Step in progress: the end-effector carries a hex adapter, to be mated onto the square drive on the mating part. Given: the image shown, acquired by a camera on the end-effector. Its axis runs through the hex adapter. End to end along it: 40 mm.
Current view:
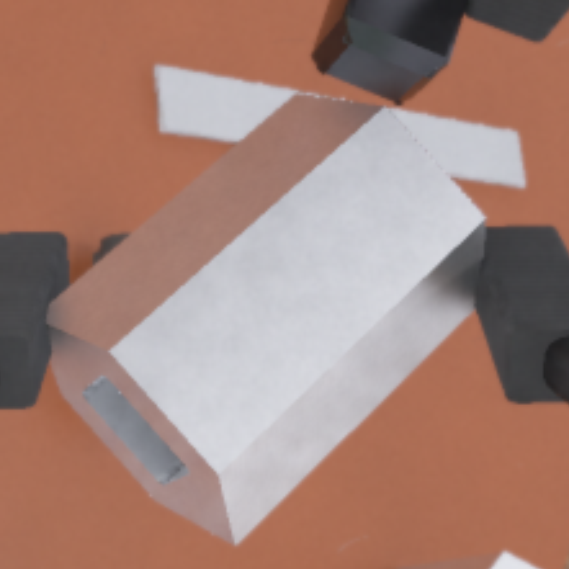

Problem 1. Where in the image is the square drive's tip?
[373, 74]
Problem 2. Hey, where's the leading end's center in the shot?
[390, 195]
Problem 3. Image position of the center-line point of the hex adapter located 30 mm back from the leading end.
[200, 370]
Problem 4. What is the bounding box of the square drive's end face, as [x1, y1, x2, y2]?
[315, 38, 434, 108]
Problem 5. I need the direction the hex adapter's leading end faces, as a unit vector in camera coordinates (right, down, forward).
[0.70, -0.61, 0.37]
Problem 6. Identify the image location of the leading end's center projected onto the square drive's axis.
[348, 154]
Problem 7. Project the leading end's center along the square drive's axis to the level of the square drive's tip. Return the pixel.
[414, 118]
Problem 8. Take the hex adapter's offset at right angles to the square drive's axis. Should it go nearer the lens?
Yes
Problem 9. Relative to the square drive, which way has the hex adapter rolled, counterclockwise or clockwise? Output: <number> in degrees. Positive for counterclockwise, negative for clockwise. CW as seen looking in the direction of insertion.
-1
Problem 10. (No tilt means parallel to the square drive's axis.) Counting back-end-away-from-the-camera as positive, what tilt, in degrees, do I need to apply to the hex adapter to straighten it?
7 degrees
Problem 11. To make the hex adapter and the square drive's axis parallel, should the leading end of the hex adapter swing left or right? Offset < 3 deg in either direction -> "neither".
Left
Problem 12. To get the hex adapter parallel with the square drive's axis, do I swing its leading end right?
No
